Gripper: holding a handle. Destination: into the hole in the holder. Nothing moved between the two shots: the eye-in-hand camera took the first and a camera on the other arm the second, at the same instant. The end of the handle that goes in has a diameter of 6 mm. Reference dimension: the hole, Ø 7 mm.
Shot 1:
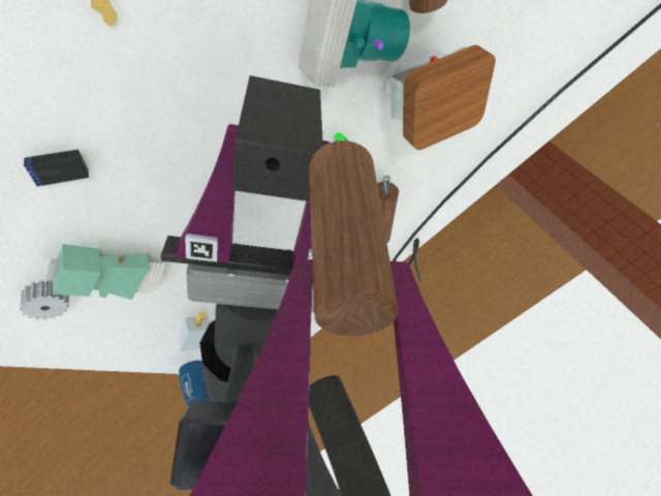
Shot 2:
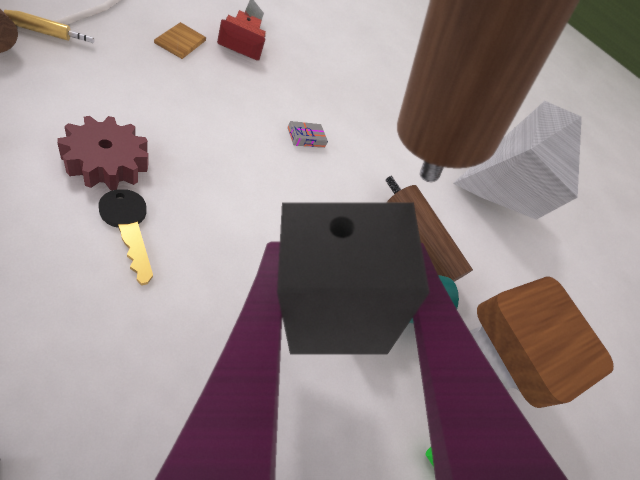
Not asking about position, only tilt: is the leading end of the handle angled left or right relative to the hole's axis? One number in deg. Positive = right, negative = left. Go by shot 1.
0.0
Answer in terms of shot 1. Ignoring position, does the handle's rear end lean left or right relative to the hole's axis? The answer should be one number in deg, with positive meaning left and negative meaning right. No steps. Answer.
0.0
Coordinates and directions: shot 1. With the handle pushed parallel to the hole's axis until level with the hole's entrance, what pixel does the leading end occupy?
[338, 142]
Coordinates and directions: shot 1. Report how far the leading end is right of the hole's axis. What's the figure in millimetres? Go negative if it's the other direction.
29
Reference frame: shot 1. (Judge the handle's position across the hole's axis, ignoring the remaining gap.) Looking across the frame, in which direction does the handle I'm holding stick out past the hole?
To the right.
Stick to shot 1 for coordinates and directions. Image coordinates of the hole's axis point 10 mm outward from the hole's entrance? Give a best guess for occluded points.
[271, 178]
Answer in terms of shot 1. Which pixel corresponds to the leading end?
[339, 145]
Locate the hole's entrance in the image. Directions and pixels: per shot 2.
[341, 227]
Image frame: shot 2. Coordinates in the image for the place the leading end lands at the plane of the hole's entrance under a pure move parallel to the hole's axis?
[427, 180]
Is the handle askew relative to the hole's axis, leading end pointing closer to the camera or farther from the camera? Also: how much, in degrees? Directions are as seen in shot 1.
0.0°
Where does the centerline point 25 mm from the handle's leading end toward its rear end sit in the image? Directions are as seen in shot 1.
[342, 182]
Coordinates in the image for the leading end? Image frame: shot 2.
[429, 175]
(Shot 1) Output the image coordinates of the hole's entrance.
[272, 164]
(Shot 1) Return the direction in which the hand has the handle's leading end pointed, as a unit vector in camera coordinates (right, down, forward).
[-0.03, -0.75, 0.66]
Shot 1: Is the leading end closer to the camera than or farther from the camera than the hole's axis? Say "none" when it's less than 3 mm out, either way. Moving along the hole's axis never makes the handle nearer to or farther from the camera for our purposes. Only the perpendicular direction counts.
closer
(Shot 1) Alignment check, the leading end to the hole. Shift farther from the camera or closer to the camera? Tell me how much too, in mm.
12 mm farther
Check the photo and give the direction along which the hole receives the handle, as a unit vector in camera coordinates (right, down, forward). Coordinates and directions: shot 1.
[-0.03, -0.75, 0.66]
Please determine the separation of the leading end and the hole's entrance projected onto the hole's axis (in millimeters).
2
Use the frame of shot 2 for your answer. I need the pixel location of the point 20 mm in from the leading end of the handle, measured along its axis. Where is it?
[451, 120]
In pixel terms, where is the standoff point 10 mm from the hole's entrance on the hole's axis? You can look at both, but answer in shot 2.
[344, 205]
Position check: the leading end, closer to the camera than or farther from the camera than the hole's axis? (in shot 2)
farther
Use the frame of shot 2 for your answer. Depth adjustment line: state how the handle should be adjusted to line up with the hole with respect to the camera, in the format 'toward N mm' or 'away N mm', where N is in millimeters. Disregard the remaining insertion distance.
toward 24 mm
